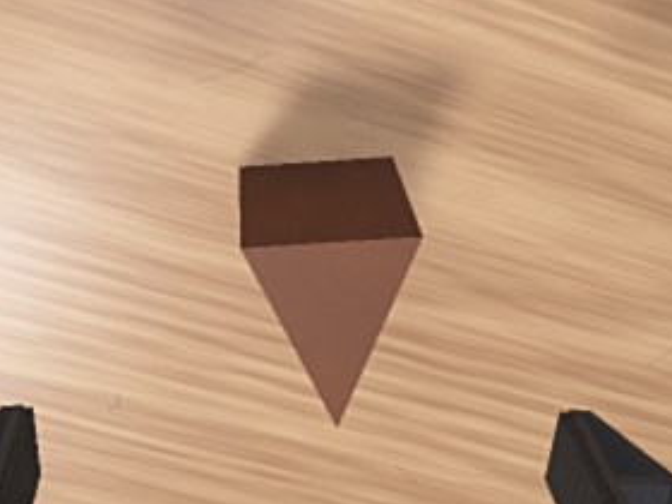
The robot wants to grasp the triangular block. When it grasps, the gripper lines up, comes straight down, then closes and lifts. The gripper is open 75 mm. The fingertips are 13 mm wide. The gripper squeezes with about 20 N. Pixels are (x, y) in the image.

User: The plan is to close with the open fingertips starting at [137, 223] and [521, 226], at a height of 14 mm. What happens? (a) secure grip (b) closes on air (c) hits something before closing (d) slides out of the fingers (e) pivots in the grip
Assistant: a
